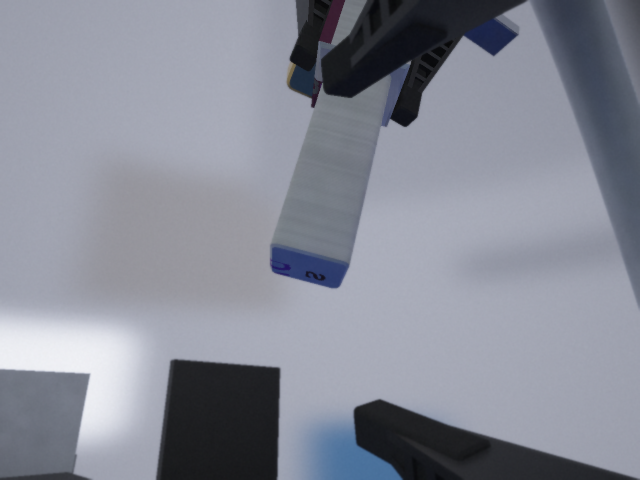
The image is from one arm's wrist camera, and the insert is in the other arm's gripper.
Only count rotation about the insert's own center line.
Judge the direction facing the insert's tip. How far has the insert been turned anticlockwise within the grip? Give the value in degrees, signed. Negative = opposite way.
19

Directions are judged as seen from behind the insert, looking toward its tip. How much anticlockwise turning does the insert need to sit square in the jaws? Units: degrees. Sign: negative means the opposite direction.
19

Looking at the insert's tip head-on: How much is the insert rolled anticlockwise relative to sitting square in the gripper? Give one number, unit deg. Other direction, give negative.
19
